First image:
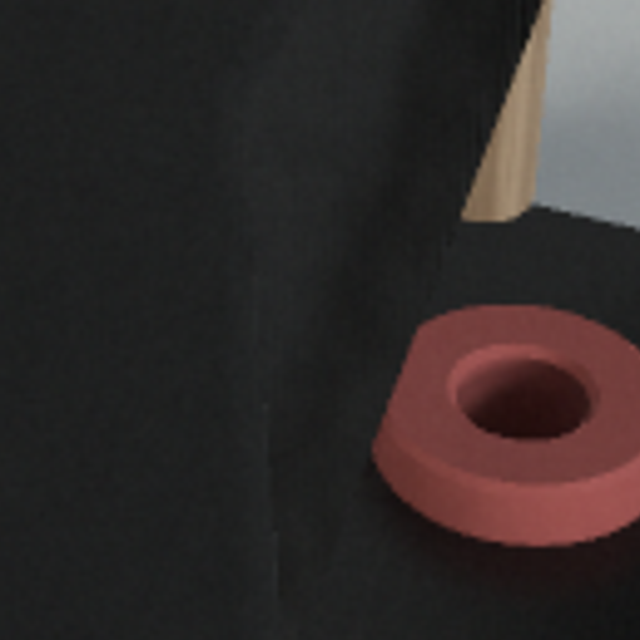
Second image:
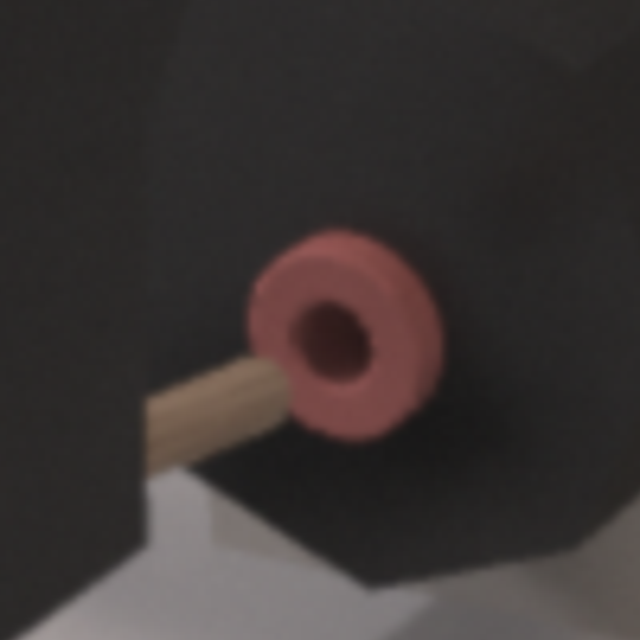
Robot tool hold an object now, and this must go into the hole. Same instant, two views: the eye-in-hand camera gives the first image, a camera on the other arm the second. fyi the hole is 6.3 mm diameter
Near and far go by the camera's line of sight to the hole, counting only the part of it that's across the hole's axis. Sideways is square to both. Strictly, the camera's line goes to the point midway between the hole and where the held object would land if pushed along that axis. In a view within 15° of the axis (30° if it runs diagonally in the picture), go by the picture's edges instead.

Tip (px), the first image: (482, 185)
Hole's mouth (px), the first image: (523, 391)
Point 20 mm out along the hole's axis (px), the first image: (544, 32)
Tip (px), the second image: (261, 391)
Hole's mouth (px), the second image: (331, 346)
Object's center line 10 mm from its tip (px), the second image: (178, 427)
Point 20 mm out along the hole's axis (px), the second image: (175, 456)
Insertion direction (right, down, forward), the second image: [0.57, -0.49, 0.66]
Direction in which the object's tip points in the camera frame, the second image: [0.58, -0.36, 0.74]
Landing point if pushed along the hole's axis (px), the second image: (364, 319)
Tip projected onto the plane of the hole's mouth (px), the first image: (470, 425)

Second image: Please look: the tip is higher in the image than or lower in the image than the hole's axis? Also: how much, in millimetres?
Higher, 0.2 mm

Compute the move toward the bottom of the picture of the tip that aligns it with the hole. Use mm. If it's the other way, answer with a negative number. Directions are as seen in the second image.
0.2

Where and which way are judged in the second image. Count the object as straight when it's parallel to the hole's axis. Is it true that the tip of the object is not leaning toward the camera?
Yes

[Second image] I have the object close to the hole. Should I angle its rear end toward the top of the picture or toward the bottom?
Bottom

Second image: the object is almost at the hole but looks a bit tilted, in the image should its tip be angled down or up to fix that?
its tip should be angled up.

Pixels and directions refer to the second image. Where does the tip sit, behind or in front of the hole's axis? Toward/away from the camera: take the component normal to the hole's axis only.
In front

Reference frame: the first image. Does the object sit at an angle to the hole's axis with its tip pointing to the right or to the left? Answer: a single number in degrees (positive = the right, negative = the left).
-1
